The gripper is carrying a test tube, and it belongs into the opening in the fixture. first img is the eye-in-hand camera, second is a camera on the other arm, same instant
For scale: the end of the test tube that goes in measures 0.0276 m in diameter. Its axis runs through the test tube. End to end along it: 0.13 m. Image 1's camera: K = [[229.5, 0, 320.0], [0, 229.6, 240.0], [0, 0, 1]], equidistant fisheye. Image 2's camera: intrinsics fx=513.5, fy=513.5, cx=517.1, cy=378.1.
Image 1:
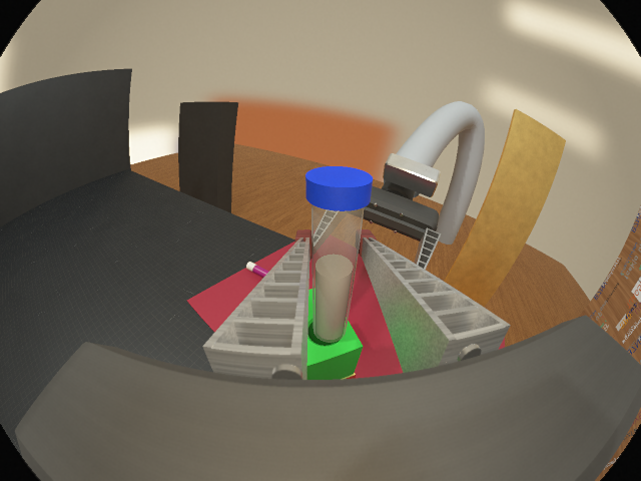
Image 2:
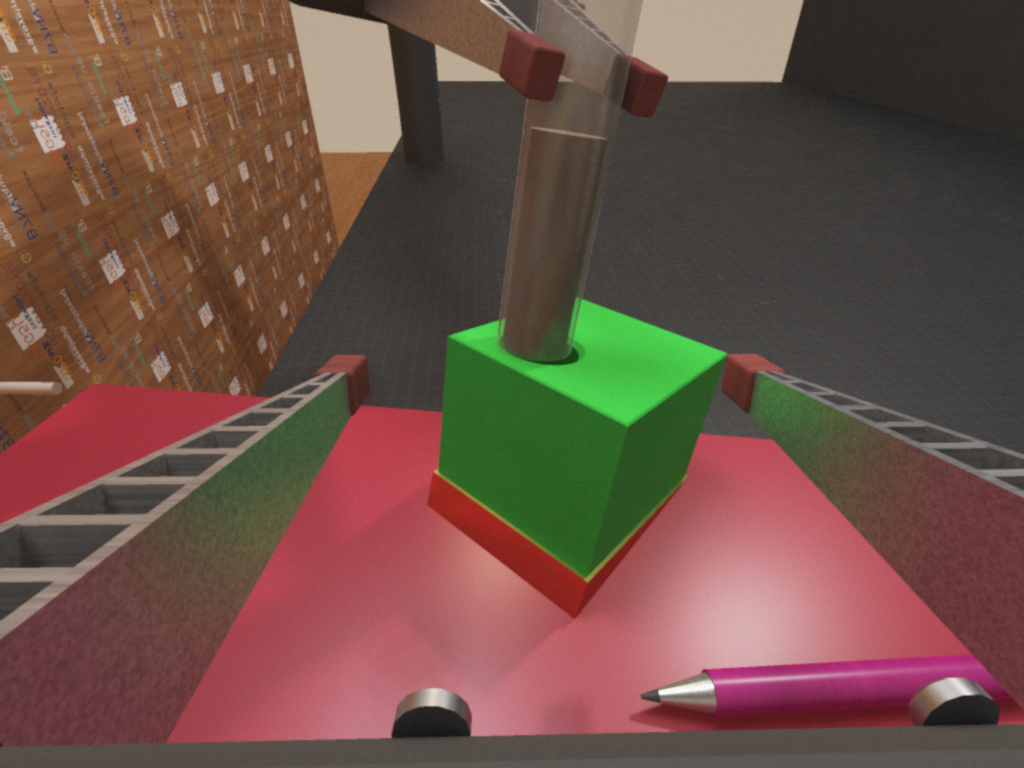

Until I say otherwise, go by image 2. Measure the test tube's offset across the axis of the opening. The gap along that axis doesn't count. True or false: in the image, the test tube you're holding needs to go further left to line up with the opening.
False

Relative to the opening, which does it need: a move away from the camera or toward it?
away

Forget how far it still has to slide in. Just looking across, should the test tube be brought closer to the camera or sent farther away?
farther away
